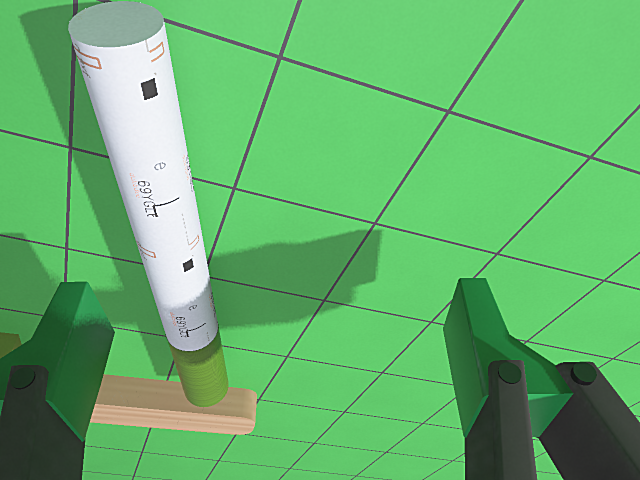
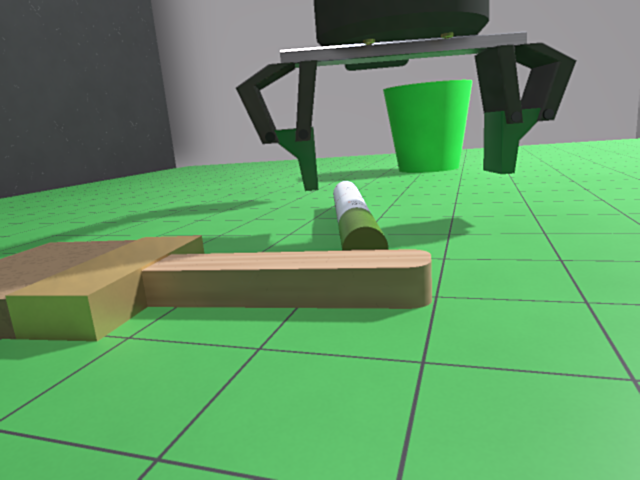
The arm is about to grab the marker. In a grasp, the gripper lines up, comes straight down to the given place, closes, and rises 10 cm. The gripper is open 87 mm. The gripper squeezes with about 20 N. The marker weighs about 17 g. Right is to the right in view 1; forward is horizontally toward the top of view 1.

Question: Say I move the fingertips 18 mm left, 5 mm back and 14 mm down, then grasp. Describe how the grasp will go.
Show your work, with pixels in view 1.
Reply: Open fingertips: [55, 275] and [373, 272]
Their height above the table: 8 mm
Way in: clear.
The fingers overlap it by 8 mm from their tips.
Width at the pads: 15 mm
Once gripped, the pads press on it head-on.
Weight: about 17 g
Center of mass: [177, 270], 2 mm horizontally from the middle of where it's gripped
The pads can hold that.
Answer: It's held firmly, and lifts cleanly.
